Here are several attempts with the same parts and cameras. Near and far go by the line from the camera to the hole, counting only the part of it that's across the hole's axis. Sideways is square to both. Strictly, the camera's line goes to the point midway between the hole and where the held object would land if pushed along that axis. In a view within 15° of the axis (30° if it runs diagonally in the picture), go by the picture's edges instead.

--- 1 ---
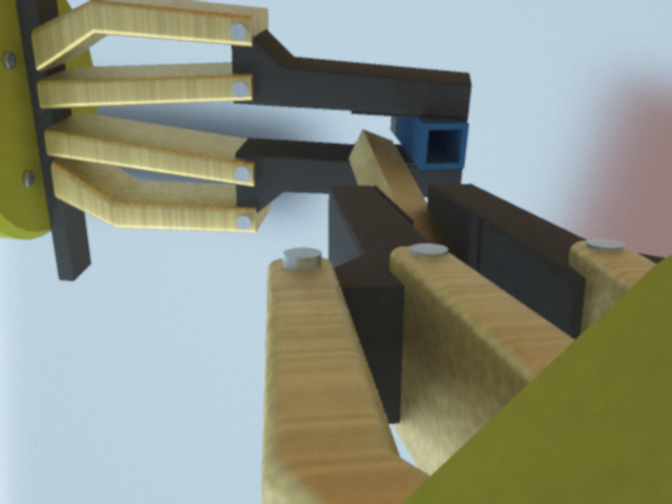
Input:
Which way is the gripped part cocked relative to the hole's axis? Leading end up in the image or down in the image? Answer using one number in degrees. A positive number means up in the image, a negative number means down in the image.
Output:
2

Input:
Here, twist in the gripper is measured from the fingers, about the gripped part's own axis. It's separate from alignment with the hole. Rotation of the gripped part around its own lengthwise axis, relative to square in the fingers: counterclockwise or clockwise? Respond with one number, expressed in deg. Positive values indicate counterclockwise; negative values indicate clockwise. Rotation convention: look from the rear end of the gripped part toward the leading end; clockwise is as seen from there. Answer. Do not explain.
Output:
-21

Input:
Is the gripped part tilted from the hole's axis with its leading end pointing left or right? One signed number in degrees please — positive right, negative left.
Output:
2
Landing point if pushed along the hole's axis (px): x=370, y=149
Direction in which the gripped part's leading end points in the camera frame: [-0.10, -0.45, 0.88]

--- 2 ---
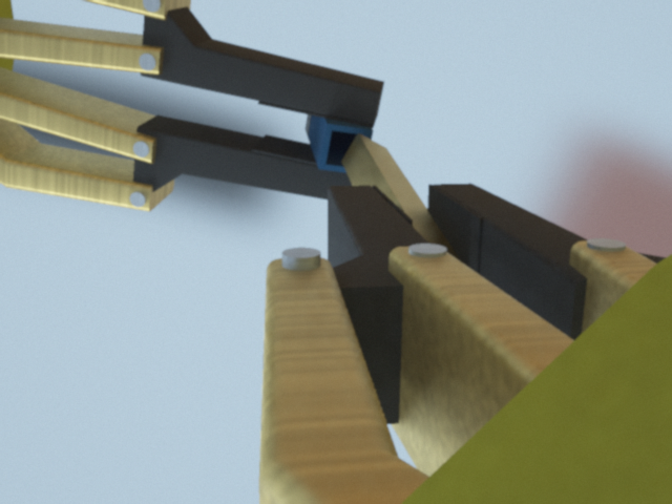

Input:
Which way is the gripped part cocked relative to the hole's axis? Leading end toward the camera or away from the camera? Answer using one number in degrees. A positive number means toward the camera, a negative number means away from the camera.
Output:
0

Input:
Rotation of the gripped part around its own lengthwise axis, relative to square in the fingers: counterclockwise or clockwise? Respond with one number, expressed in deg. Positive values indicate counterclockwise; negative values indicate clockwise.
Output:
-28

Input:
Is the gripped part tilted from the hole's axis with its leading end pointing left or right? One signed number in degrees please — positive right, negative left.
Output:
0

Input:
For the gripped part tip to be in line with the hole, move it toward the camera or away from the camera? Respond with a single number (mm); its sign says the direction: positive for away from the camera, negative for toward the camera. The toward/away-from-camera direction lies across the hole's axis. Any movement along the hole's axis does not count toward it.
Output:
-2.9
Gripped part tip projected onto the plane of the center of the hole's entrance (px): x=362, y=152
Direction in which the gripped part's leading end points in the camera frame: [-0.13, -0.43, 0.90]

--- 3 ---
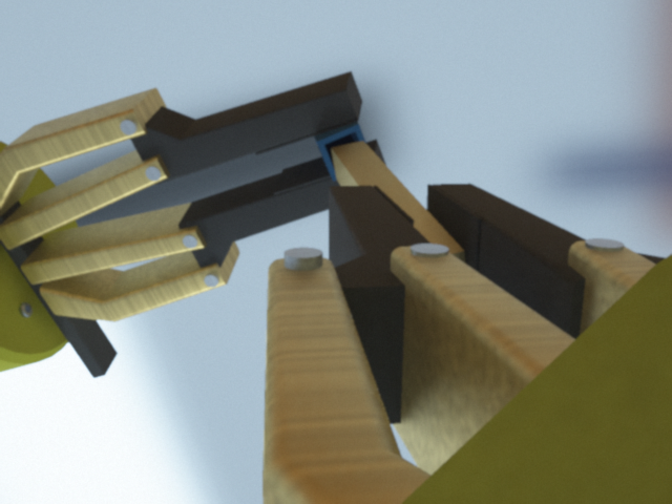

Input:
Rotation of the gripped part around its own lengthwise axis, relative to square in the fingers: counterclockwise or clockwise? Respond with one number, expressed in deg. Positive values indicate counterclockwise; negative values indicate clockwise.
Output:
11

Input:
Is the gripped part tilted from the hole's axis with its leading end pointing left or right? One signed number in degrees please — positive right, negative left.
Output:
-3

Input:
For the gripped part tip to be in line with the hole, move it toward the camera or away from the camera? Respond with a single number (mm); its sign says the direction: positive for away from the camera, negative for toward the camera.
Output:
1.3
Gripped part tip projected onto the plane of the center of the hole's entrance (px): x=343, y=149
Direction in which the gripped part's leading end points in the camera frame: [-0.20, -0.39, 0.90]

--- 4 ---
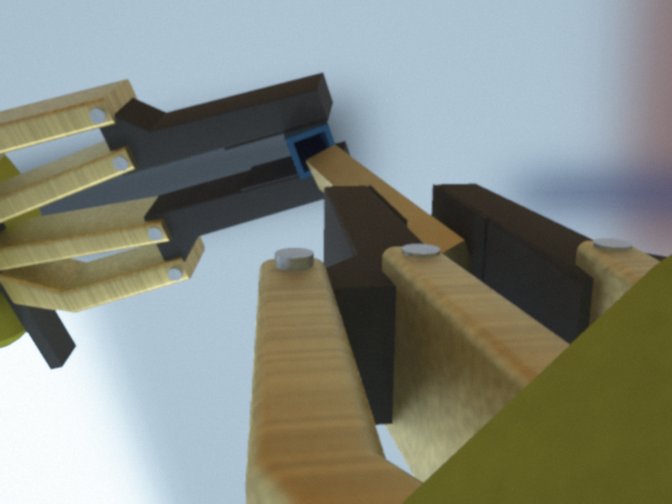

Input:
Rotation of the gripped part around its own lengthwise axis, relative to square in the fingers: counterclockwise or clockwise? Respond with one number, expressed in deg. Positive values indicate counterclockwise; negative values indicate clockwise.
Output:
26

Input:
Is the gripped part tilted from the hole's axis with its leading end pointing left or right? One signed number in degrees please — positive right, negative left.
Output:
-8
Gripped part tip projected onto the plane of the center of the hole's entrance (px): x=319, y=151
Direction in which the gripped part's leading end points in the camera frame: [-0.30, -0.35, 0.89]

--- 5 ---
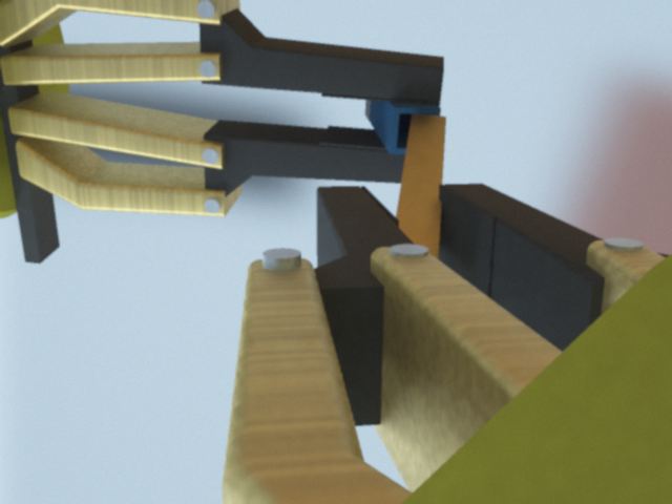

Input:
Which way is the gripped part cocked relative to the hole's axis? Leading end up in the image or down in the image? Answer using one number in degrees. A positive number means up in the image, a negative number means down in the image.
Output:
8

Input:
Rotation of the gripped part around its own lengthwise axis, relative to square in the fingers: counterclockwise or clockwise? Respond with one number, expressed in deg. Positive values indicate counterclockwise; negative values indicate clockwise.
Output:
1

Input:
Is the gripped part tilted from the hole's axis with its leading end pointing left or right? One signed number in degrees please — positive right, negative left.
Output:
16

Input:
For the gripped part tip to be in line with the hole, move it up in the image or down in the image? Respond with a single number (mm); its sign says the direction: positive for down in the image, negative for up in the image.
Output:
0.7
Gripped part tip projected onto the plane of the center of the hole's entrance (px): x=425, y=128
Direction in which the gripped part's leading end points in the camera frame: [0.15, -0.55, 0.82]
